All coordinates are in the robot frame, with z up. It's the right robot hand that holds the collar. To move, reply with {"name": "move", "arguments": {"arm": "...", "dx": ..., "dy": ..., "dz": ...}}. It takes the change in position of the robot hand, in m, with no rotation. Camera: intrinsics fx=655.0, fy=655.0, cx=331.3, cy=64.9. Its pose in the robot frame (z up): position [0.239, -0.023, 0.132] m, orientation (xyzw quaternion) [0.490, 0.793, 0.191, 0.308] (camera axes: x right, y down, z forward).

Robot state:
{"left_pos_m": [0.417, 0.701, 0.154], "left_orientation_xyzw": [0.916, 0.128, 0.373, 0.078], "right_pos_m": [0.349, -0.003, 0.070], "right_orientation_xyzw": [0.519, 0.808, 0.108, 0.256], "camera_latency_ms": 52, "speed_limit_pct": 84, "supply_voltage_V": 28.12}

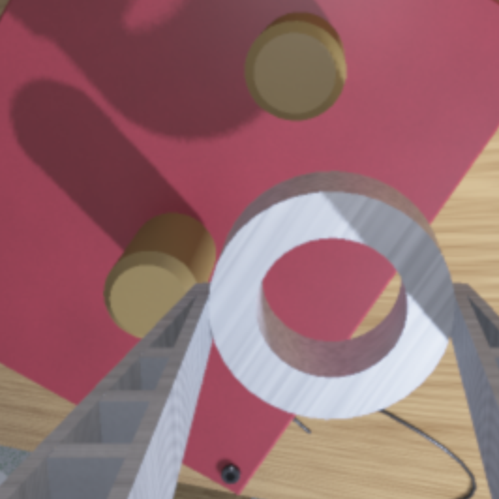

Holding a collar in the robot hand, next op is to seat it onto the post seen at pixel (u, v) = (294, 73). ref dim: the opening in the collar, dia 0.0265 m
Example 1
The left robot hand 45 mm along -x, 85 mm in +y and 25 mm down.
{"name": "move", "arguments": {"arm": "left", "dx": -0.045, "dy": 0.085, "dz": -0.025}}
